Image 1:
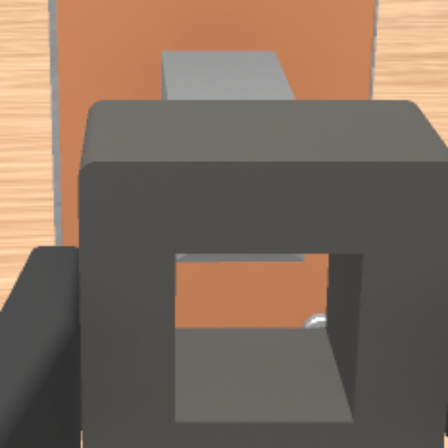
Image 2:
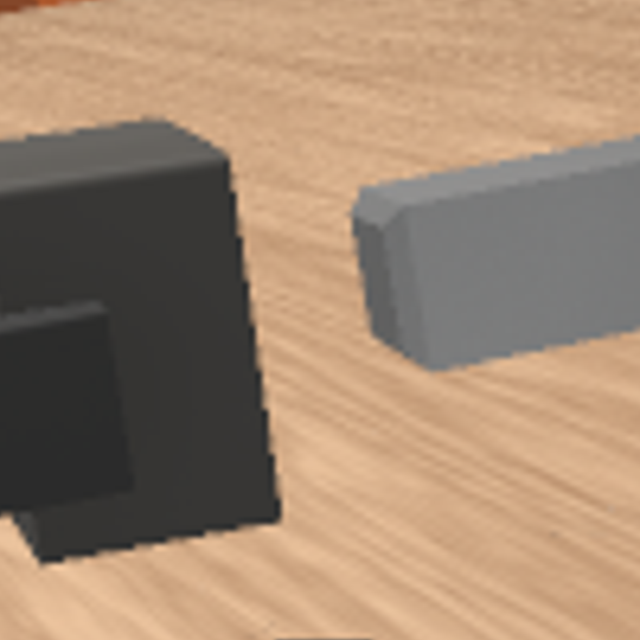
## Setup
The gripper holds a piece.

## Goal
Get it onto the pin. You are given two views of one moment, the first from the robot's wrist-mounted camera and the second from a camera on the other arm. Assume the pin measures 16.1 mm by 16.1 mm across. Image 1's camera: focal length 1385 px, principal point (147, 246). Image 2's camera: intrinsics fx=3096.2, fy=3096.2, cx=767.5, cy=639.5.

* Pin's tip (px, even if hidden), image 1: (240, 205)
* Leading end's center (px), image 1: (250, 255)
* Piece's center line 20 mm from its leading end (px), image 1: (265, 331)
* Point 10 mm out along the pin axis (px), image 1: (248, 237)
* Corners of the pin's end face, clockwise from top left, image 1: (189, 156), (294, 155), (290, 252), (188, 253)
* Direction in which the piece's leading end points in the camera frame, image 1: [0.00, -0.35, 0.94]
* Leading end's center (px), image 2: (221, 313)
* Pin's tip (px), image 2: (375, 282)
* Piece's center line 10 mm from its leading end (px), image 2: (115, 329)
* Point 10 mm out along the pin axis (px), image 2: (274, 302)
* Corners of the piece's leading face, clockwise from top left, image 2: (162, 115), (229, 150), (284, 525), (214, 454)
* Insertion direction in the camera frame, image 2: [0.92, -0.23, 0.32]
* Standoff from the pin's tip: 15 mm
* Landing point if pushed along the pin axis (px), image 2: (375, 282)
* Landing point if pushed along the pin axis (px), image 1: (238, 205)

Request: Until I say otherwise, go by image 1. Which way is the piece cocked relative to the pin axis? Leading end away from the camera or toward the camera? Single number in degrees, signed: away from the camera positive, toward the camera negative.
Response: 2

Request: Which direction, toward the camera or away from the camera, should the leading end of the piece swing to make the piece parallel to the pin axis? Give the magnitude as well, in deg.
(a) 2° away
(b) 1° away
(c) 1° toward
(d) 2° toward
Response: d

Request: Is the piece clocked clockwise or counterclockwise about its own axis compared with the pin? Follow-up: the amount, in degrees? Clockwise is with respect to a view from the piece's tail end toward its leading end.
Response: 0°

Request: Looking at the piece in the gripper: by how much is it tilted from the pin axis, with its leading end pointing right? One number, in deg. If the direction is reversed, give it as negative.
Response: 1

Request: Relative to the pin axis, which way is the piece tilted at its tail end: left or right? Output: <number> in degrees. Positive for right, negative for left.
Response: -1
